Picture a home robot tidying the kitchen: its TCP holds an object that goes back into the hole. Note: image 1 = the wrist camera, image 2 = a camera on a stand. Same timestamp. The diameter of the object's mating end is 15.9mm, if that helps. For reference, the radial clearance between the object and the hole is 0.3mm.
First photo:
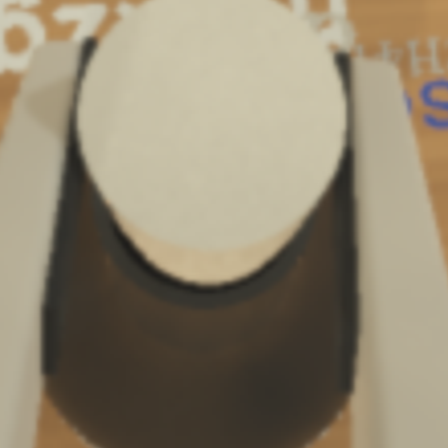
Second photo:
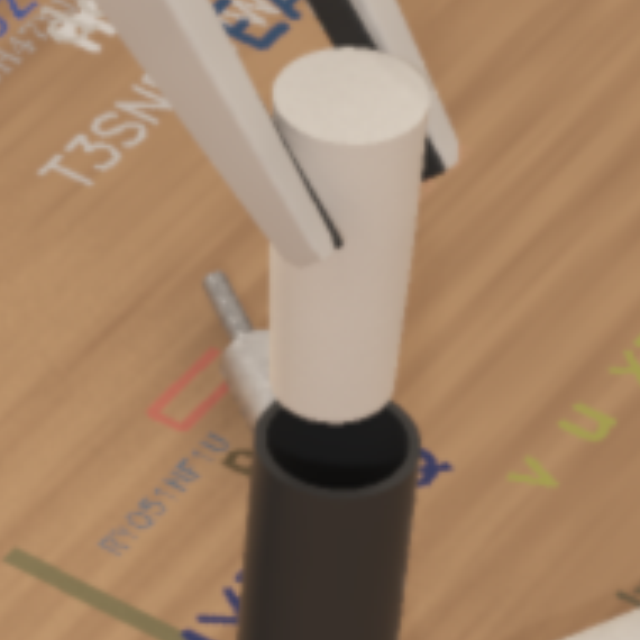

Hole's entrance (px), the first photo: (204, 195)
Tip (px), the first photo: (208, 195)
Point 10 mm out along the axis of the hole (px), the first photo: (205, 175)
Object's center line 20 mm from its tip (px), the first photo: (209, 160)
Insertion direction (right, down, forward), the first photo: [0.01, 0.28, 0.96]
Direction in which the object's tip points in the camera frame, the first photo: [0.02, 0.25, 0.97]
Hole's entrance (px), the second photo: (337, 440)
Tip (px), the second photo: (332, 381)
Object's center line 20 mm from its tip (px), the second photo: (341, 243)
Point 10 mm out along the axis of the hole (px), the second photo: (344, 375)
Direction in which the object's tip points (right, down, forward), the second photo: [0.00, 0.70, 0.72]
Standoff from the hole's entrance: 9 mm
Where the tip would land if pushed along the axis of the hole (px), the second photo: (326, 436)
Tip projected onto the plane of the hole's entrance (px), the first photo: (207, 211)
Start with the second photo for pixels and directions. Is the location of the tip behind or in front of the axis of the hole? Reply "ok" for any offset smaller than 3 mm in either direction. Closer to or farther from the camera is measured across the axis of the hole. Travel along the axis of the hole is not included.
ok
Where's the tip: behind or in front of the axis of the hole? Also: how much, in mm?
Behind, 1 mm
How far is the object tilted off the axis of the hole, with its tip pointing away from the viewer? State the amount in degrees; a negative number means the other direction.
-1
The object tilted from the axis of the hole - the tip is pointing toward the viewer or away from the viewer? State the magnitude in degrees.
Toward, 1°
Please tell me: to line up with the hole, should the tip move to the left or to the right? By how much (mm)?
Right, 1 mm
